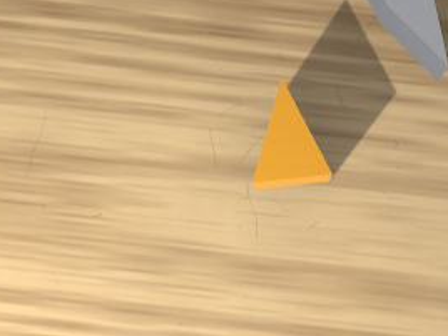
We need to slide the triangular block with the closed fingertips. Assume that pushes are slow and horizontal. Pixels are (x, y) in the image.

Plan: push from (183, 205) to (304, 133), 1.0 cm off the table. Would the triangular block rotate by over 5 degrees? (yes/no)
no
